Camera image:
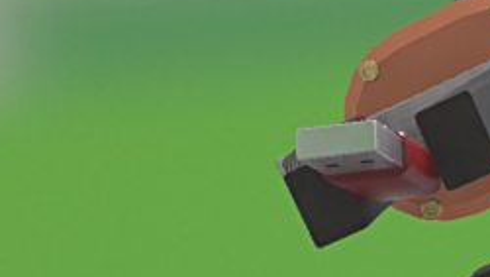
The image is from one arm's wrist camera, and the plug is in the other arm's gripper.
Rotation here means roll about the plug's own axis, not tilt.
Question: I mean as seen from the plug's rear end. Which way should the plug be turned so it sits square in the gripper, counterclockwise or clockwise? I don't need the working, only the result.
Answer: clockwise
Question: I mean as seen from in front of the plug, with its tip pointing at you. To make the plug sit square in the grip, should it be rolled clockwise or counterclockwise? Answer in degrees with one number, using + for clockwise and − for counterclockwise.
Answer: -17
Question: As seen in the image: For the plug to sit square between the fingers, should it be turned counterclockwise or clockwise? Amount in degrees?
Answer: counterclockwise, 17°
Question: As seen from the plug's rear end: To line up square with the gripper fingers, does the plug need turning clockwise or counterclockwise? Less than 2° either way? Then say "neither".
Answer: clockwise
